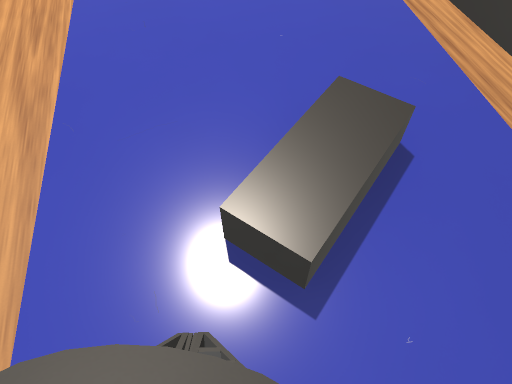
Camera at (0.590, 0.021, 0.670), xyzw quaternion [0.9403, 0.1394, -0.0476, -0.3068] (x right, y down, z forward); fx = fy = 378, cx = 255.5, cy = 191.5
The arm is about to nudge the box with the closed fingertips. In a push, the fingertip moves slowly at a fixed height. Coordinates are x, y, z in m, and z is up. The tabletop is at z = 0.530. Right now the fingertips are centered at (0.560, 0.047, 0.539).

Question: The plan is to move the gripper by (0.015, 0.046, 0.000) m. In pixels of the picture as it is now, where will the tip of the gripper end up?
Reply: (272, 238)

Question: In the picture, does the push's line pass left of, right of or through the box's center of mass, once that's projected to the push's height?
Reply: Through it

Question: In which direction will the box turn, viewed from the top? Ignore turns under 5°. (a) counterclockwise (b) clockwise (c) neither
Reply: c

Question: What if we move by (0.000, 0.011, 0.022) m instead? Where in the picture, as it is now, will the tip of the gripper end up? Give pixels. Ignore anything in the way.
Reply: (197, 288)

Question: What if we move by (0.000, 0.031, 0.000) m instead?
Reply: (225, 262)
